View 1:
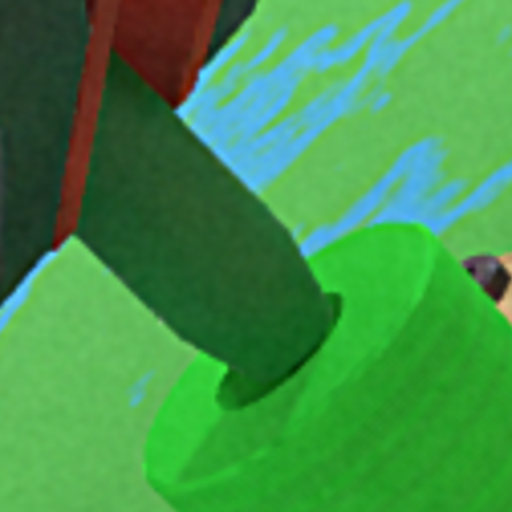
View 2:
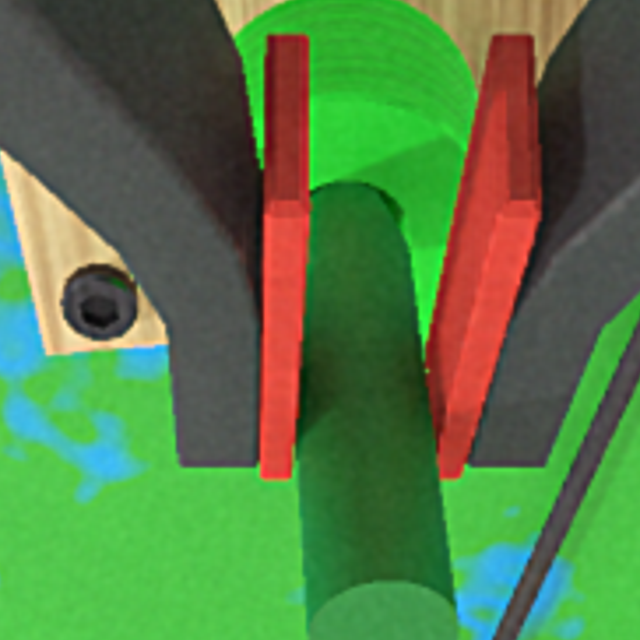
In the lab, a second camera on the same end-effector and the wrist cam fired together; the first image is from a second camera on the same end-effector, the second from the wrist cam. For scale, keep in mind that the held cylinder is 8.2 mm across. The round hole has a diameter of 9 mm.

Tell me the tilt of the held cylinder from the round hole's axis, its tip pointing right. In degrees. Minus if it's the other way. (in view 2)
-1.1
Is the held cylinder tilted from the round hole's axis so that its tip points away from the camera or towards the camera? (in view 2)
towards
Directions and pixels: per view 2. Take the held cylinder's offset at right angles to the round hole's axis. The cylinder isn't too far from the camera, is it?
No, it isn't.
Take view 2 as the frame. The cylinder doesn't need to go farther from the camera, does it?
Yes, it does.
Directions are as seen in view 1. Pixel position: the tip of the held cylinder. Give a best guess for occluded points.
[293, 344]
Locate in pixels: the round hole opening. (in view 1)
[278, 350]
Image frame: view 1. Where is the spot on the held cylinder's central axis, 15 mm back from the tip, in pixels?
[102, 153]
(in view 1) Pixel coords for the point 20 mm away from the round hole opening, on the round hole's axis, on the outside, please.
[36, 88]
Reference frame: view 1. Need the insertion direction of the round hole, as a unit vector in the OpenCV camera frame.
[0.70, 0.65, 0.31]
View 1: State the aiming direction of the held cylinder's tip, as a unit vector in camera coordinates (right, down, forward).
[0.72, 0.63, 0.28]
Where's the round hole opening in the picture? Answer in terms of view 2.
[343, 241]
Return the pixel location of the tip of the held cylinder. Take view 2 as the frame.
[343, 220]
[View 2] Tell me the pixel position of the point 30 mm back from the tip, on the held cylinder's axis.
[374, 538]
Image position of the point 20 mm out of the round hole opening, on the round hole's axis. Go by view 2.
[355, 430]
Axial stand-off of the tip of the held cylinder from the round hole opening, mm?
0.3 mm
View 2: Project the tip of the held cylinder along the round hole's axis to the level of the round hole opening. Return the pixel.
[343, 217]
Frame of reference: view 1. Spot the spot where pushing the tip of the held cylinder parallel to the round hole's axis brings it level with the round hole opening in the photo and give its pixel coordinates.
[296, 347]
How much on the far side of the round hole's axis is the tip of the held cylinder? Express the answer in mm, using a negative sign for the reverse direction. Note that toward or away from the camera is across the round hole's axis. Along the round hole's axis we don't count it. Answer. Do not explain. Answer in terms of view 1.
-1.6
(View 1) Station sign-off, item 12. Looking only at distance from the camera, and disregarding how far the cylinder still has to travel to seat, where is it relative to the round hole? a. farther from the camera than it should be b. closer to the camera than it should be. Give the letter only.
b
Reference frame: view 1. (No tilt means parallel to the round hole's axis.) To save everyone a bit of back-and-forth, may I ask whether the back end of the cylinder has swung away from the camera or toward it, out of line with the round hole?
Away
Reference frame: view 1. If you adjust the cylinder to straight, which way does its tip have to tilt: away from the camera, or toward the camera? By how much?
Away from the camera, 1.7 degrees
